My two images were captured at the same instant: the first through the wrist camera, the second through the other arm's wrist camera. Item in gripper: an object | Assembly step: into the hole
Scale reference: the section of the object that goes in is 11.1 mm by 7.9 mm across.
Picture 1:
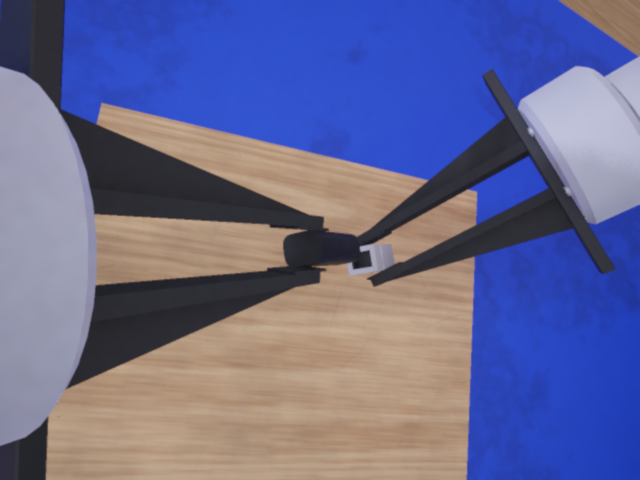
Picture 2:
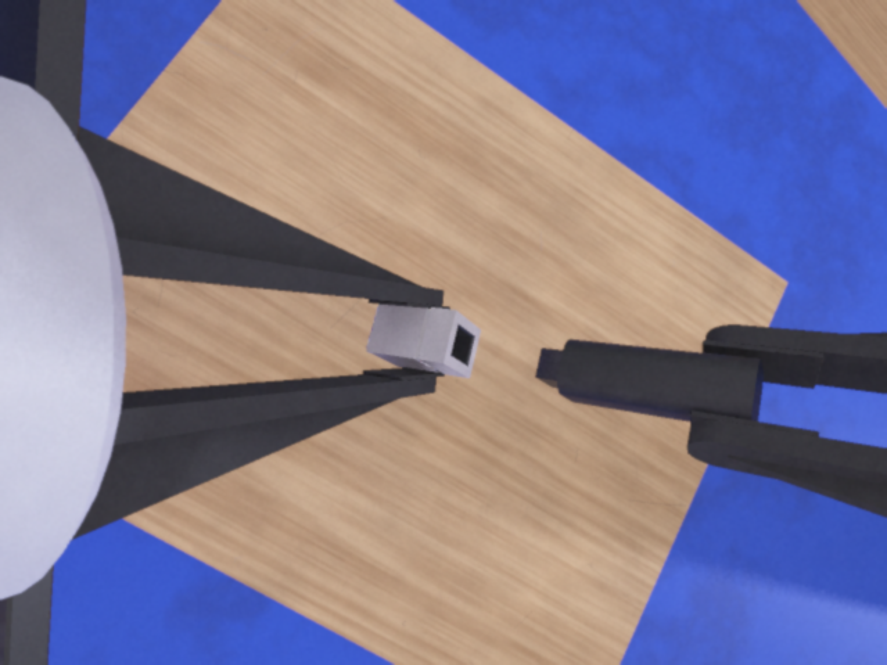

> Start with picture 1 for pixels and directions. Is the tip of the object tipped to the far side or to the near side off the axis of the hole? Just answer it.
far side

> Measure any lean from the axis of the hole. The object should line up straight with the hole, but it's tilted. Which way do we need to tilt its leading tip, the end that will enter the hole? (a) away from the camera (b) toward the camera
b

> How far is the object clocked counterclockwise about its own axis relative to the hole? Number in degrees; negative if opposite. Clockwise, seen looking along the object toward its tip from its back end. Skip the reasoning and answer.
1

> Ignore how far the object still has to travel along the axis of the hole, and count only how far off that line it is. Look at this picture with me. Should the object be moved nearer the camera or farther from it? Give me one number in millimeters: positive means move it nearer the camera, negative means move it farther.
-8 mm

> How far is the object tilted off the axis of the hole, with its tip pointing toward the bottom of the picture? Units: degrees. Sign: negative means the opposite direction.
1

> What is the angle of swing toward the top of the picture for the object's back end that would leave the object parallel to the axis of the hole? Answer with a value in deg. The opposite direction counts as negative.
-1

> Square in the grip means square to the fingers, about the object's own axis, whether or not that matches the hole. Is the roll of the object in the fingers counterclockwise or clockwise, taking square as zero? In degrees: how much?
counterclockwise, 15°

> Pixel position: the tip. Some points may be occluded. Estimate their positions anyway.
(349, 250)

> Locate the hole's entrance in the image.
(361, 260)

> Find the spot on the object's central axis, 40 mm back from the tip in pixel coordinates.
(312, 249)

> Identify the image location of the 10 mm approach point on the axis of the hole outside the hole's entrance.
(353, 260)

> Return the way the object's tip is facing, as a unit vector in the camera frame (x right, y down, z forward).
[0.45, 0.03, 0.89]

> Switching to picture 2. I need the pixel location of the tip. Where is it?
(545, 367)

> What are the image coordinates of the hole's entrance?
(463, 345)

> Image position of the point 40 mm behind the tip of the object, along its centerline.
(712, 390)

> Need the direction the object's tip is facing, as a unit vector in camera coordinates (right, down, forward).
[-0.83, -0.10, 0.54]

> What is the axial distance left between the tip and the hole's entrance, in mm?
29 mm

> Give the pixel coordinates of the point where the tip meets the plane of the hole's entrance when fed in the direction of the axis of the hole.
(447, 353)

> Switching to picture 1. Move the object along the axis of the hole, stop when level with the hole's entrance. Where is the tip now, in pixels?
(373, 249)

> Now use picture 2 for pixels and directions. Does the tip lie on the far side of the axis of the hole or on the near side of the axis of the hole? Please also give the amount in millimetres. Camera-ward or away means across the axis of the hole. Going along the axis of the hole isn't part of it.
near side, 9 mm

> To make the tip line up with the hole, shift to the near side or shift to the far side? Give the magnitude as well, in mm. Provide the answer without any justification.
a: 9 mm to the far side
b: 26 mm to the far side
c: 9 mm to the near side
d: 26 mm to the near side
a
